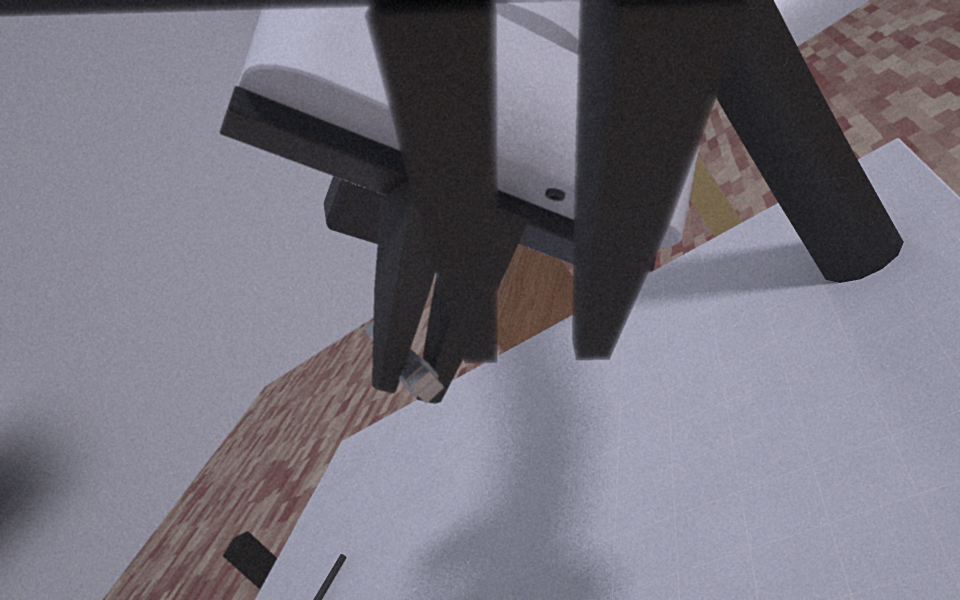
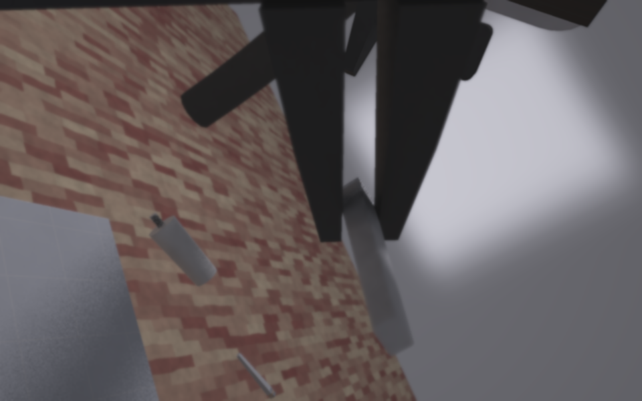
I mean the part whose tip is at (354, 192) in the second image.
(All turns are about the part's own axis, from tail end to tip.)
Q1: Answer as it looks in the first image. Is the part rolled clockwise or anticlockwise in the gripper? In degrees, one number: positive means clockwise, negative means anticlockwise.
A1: +31.0
